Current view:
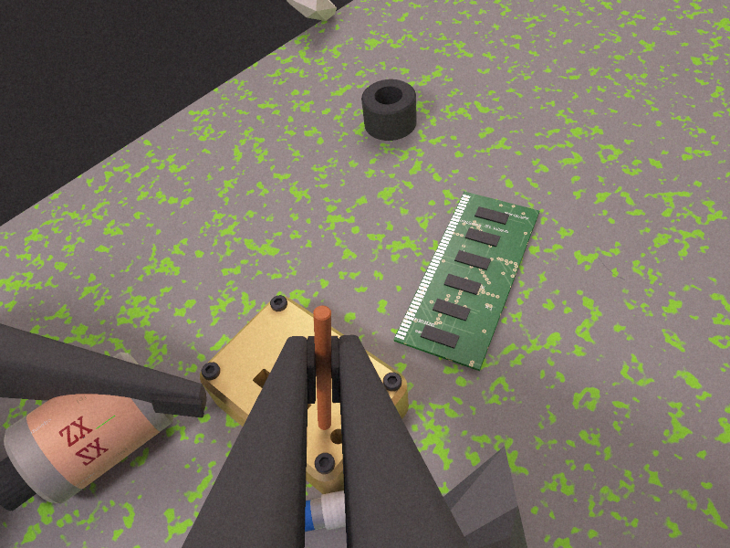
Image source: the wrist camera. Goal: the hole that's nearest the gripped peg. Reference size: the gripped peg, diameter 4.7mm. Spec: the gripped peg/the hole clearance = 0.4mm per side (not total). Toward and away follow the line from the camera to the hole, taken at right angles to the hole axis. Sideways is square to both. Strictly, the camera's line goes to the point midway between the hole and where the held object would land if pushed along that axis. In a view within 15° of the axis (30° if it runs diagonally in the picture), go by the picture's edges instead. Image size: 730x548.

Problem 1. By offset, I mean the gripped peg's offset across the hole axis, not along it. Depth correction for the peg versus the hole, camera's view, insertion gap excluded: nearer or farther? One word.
nearer
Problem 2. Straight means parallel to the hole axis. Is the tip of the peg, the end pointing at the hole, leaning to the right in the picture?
No
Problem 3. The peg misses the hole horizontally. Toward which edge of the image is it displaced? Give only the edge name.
left
